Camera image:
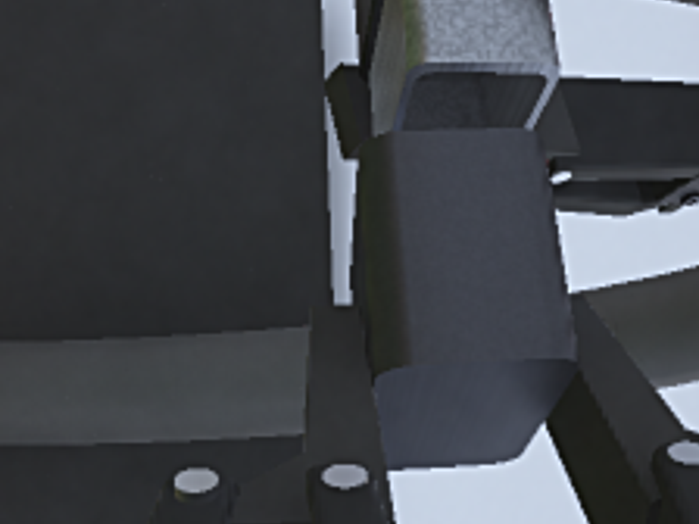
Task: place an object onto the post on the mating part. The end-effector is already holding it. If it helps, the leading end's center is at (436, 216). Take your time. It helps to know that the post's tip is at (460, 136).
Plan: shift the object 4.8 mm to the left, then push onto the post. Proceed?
Not yet. That move goes the wrong way. Swing the object's back end 6.2° further from the camera, pivoting on its leading end. Twist it 2.7° clockwise, as seen from its back end. Shift the object 4.8 mm to the right. Then push it straight on.

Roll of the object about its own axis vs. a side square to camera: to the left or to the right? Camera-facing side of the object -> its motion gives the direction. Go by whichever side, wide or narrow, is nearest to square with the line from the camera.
Right

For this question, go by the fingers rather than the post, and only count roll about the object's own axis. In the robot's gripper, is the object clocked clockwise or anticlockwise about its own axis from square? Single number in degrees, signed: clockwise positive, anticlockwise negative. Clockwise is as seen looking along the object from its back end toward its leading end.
0.0

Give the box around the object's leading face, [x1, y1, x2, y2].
[348, 125, 549, 287]

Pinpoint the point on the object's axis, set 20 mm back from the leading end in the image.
(449, 335)

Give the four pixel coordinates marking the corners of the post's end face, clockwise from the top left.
(409, 62), (566, 63), (498, 193), (375, 194)

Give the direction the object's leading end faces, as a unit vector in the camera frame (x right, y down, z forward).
[-0.06, -0.89, 0.45]

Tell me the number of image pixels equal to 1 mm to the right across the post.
6.2

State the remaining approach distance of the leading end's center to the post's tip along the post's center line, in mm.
13.3 mm

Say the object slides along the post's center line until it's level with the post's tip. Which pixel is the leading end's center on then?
(430, 139)

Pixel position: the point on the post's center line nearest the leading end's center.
(467, 213)

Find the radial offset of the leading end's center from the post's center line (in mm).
4.9 mm
